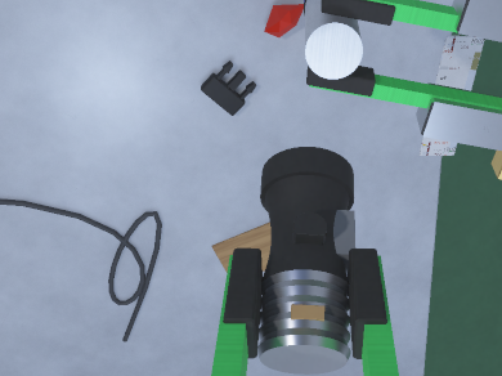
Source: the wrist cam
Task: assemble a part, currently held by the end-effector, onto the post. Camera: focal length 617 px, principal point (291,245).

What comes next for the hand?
Tilt the part's tail end 2.5 degrees right and 22.2 degrees toward the camera, pivoting on its leading end. Shift the part 11 mm right and 11 mm toward the camera. Then guide it straight on.

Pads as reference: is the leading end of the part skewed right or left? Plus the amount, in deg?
right, 1.1 degrees

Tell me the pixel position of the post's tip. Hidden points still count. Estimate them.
(333,51)

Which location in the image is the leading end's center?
(307,175)

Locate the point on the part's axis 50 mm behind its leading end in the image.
(304,327)

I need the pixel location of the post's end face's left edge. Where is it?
(305,53)

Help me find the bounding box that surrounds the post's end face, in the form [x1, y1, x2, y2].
[305, 22, 362, 79]

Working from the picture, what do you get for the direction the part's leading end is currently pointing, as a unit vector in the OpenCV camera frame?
[0.03, -0.87, 0.50]

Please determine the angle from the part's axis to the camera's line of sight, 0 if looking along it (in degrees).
53.6 degrees

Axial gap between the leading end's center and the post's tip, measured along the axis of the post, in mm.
72 mm

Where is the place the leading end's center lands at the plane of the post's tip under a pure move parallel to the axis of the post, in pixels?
(307,80)

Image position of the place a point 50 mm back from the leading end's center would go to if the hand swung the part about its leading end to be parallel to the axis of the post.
(308,282)
